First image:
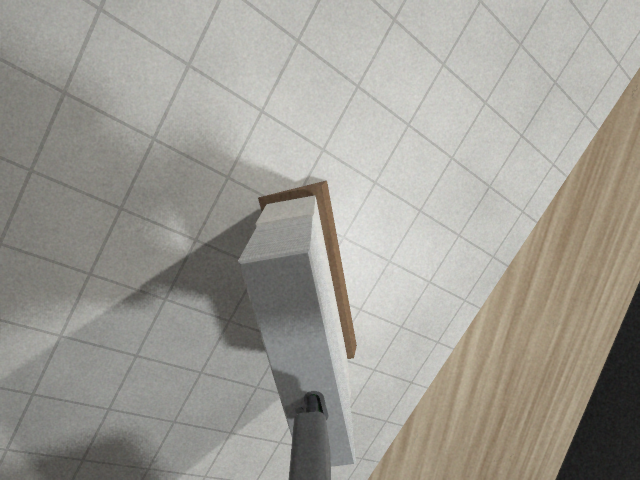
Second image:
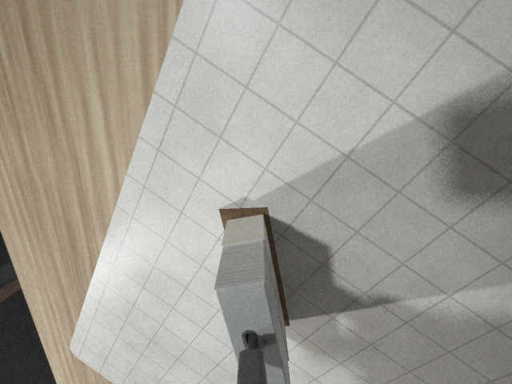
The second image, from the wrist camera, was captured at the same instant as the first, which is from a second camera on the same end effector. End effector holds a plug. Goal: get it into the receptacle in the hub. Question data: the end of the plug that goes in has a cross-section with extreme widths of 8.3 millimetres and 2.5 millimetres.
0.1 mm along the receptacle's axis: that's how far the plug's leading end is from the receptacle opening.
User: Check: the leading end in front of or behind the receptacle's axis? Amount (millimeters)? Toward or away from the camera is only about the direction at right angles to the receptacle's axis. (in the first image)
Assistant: 0 mm
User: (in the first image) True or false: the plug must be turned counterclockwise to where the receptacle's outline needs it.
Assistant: True
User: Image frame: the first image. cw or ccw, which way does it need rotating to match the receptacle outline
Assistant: ccw
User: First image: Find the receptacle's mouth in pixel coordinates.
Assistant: (316, 407)
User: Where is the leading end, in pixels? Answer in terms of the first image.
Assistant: (313, 407)
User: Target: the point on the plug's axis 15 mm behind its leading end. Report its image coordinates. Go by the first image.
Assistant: (311, 468)
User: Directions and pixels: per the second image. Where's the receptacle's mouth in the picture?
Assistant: (251, 342)
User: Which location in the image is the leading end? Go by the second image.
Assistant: (253, 343)
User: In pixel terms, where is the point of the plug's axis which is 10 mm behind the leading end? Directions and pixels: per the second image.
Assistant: (253, 375)
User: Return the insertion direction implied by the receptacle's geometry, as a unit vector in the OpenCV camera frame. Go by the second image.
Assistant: [0.00, -0.36, 0.93]
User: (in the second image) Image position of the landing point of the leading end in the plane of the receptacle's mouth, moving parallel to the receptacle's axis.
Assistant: (253, 342)
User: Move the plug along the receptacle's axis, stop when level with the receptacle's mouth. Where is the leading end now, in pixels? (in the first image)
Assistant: (313, 406)
